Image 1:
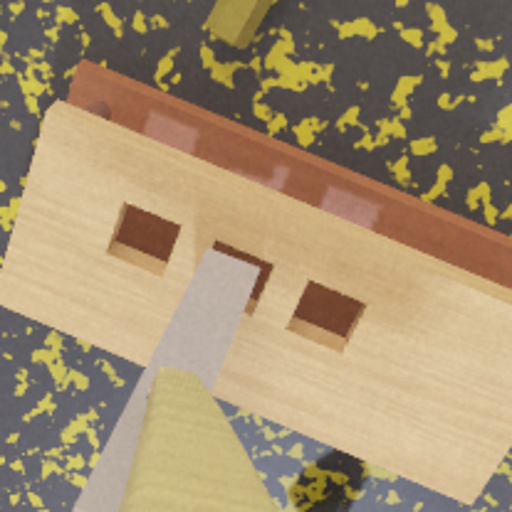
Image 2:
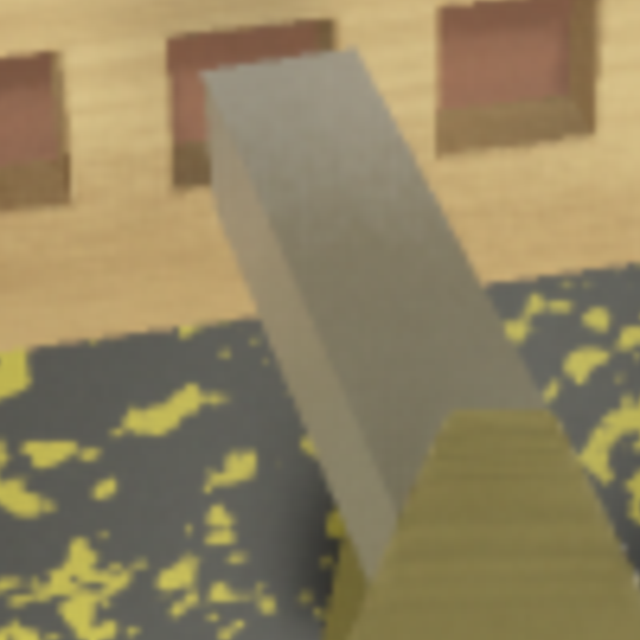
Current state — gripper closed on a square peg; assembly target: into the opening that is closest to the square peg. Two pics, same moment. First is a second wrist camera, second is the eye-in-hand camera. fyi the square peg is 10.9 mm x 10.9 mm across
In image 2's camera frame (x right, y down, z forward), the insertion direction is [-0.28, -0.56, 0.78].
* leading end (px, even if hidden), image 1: (225, 280)
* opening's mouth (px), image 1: (234, 279)
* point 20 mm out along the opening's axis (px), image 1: (213, 325)
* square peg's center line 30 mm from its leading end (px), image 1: (192, 354)
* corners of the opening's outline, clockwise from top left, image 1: (216, 241), (274, 265), (251, 315), (195, 292)
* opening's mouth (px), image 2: (255, 106)
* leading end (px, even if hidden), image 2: (282, 124)
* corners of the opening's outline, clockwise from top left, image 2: (166, 39), (337, 19), (340, 170), (175, 191)
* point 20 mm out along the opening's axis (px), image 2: (321, 248)
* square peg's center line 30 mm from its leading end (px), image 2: (389, 351)
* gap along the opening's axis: 2.5 mm
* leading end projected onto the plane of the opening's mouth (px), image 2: (274, 108)
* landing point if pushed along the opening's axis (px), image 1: (228, 274)

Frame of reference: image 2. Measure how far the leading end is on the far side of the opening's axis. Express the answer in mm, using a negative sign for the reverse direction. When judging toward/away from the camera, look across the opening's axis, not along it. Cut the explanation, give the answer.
+0.8

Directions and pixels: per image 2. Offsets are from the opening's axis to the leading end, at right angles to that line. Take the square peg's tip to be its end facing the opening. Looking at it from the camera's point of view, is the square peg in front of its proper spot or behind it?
behind

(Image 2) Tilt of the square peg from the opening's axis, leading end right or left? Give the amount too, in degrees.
0°

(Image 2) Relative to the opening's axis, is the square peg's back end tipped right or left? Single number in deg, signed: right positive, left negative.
0

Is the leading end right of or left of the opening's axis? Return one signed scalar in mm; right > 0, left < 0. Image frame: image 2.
+1.2

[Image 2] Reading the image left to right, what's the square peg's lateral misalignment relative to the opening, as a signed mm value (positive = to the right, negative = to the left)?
+1.2 mm

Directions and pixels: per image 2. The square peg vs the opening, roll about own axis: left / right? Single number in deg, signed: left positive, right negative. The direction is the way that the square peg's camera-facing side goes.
+2

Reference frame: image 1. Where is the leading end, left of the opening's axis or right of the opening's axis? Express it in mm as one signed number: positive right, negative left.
-1.4

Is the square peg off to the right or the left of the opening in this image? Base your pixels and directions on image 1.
The left
